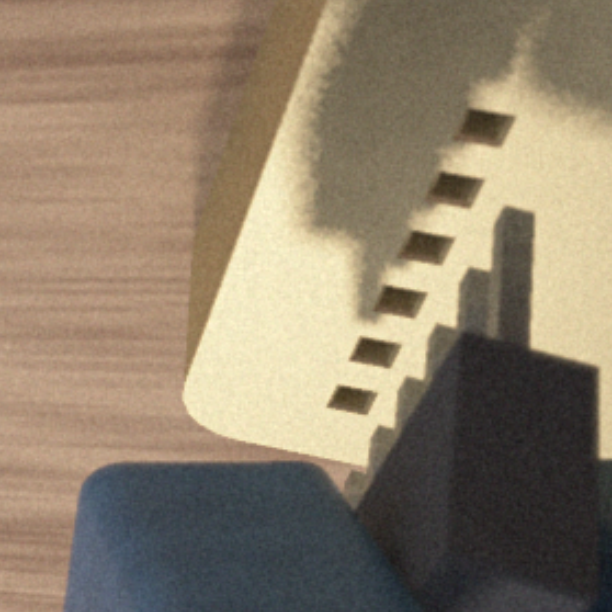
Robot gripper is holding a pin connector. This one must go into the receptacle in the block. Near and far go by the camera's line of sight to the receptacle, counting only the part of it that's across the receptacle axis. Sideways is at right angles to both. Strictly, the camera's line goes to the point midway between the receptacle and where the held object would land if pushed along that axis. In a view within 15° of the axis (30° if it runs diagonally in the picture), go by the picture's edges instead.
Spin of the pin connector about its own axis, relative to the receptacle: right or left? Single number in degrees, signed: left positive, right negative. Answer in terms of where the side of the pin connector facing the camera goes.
-1
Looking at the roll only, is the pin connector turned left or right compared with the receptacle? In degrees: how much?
1° right
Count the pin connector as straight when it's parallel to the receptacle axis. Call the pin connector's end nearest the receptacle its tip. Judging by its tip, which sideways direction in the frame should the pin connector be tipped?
Left
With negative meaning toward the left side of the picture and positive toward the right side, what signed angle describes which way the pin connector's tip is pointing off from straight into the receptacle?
+6°
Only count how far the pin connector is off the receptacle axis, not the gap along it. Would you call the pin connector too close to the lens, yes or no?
Yes
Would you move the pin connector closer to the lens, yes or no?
No
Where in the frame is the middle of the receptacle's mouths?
(412, 275)
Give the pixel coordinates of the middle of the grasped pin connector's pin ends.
(430, 360)
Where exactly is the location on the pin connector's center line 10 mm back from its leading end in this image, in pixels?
(418, 502)
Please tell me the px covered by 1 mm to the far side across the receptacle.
11.1
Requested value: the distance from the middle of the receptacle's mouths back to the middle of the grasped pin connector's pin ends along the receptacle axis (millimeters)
8.3
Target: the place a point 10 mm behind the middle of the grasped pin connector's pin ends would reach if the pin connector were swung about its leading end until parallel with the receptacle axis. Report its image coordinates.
(438, 504)
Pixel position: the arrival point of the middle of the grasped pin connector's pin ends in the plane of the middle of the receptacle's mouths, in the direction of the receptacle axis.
(424, 255)
